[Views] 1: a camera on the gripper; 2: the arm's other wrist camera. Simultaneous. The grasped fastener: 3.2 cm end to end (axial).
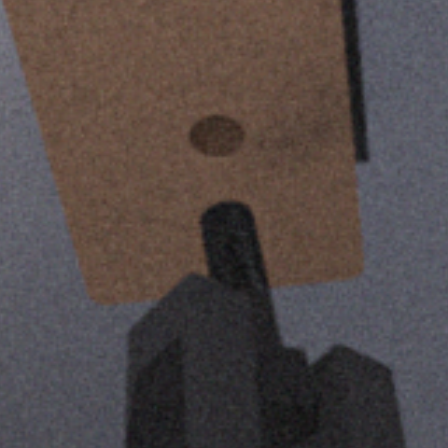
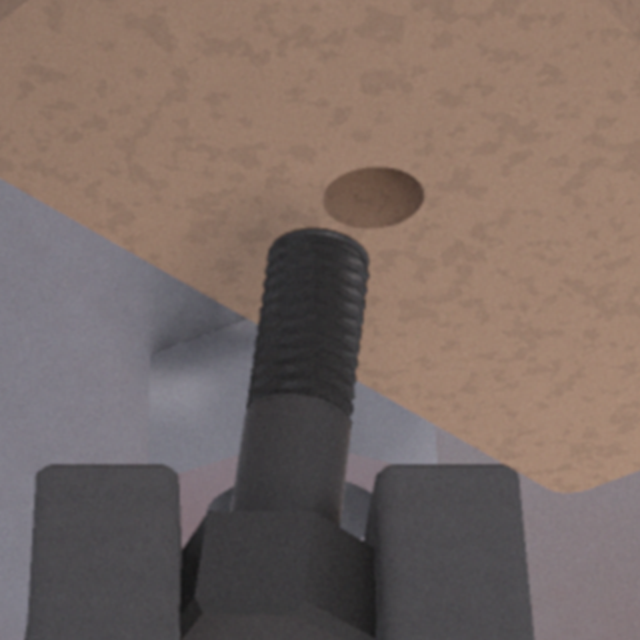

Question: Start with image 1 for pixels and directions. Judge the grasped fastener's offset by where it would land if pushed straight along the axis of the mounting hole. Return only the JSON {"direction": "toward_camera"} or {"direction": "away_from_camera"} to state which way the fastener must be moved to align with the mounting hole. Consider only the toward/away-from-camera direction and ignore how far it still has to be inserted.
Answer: {"direction": "toward_camera"}
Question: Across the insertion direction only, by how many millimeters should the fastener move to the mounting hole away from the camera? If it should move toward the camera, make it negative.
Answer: -7 mm
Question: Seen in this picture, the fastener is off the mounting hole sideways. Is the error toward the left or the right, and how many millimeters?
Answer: Toward the right, 1 mm
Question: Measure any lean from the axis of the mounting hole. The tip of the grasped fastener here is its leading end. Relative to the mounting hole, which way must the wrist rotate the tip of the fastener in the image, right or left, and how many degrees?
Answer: Right, 7 degrees
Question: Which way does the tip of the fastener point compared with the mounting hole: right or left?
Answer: Left
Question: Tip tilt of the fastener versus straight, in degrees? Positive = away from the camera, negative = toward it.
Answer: -4°
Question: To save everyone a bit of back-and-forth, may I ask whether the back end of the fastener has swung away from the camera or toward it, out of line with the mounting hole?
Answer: Away
